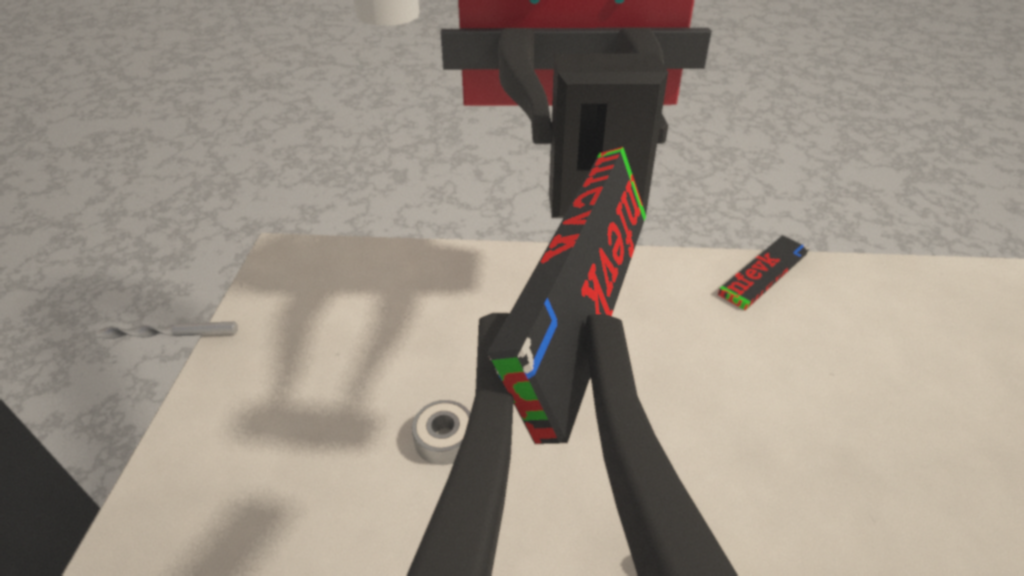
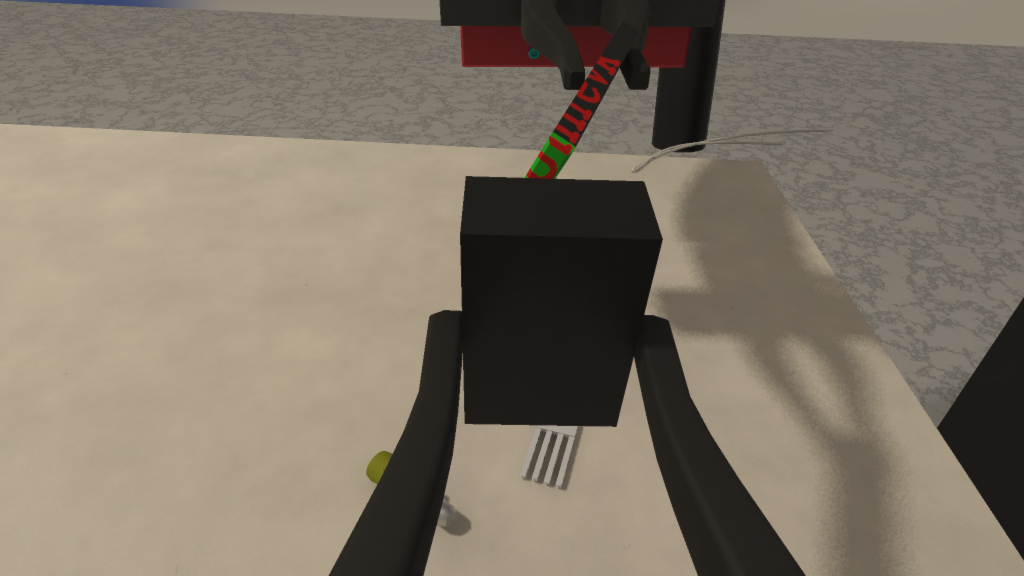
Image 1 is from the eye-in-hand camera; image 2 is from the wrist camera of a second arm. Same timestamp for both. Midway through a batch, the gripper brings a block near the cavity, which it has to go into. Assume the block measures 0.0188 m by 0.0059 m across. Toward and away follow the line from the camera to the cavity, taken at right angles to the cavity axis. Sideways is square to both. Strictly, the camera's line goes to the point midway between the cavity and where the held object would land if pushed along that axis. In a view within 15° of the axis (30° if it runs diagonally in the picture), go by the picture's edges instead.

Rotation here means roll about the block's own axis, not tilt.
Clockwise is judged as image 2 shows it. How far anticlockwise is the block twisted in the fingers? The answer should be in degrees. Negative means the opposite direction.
-26
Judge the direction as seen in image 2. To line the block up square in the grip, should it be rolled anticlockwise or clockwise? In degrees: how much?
Anticlockwise, 26°
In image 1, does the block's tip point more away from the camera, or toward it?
Away
